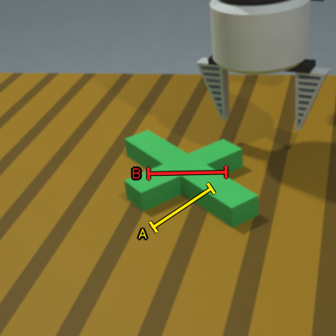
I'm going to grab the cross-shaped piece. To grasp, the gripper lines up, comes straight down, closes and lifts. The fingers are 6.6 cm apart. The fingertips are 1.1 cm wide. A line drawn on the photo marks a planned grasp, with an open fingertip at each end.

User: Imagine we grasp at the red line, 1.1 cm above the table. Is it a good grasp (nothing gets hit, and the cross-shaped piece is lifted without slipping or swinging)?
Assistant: Yes.
